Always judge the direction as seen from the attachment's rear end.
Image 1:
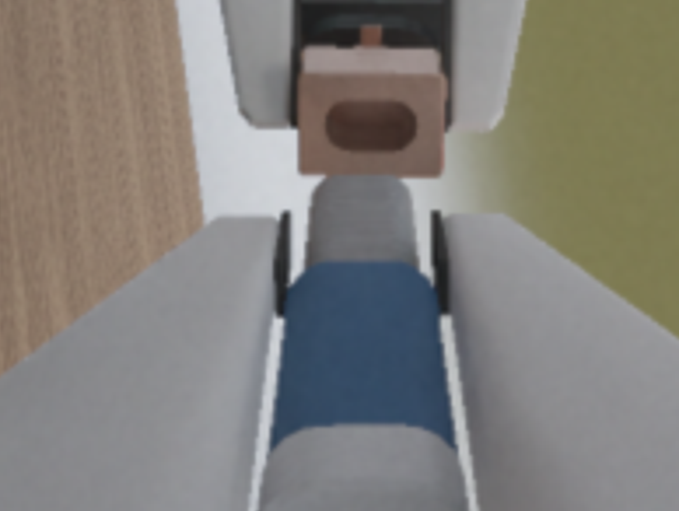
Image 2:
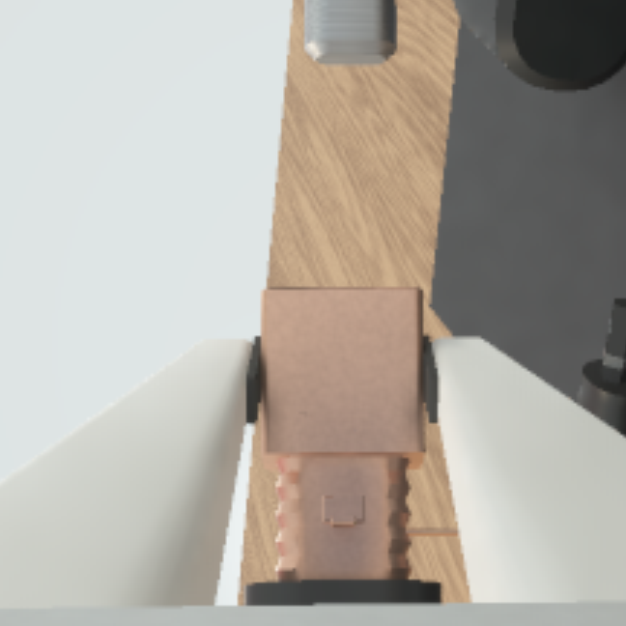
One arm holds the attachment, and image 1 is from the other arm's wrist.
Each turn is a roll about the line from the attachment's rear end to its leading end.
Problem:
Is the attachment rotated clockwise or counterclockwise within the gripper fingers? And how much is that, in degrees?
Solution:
0°
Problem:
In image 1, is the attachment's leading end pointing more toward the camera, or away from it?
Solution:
toward
